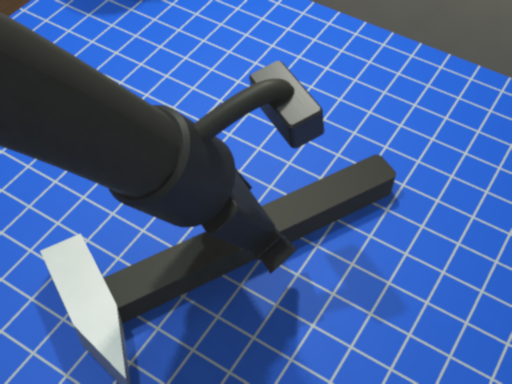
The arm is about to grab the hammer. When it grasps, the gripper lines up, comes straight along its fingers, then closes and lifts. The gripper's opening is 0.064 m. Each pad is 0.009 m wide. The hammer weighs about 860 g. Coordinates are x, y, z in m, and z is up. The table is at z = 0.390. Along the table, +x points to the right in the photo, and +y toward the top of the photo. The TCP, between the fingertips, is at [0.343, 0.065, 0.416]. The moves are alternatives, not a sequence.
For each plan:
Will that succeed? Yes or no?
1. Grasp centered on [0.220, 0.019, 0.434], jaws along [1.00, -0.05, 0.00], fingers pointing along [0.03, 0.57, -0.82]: No
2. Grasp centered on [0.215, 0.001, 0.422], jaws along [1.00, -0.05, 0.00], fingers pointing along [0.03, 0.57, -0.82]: No
